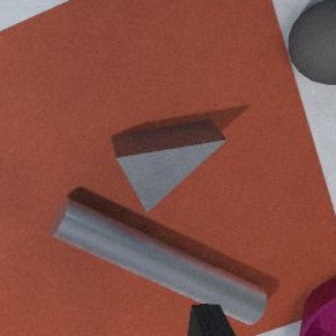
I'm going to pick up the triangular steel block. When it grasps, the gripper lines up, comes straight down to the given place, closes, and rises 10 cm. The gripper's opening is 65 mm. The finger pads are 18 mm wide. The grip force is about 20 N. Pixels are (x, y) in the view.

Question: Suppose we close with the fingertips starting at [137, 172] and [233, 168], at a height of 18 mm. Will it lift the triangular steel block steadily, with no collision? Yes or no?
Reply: No
